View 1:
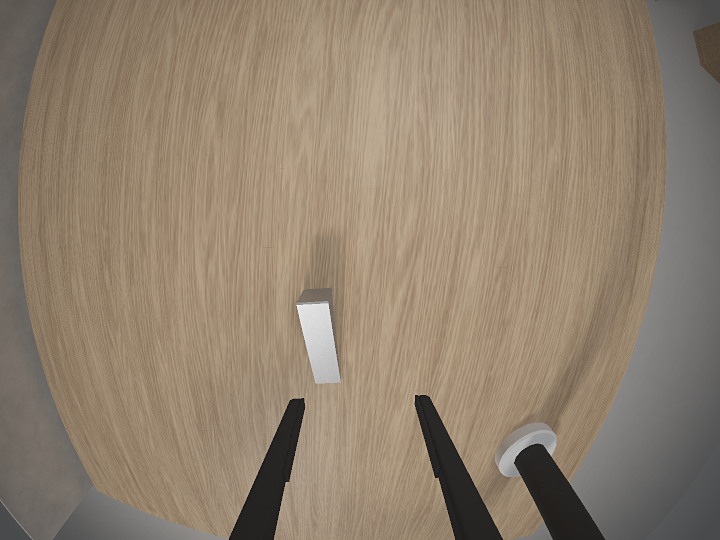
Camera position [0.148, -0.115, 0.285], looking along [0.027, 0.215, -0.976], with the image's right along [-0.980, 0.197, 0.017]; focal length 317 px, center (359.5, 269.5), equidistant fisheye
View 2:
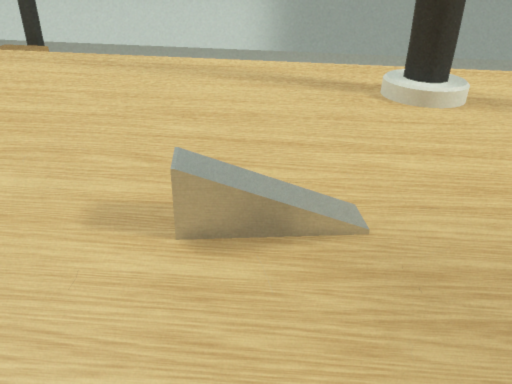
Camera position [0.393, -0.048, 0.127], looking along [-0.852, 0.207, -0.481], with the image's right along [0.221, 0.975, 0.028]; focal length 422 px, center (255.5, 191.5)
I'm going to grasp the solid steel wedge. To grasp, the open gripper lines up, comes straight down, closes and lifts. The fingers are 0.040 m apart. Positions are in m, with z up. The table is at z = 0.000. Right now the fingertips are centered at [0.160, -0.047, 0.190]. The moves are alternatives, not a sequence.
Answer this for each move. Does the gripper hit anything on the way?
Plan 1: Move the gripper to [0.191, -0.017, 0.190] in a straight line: No
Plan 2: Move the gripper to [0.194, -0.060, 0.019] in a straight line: No
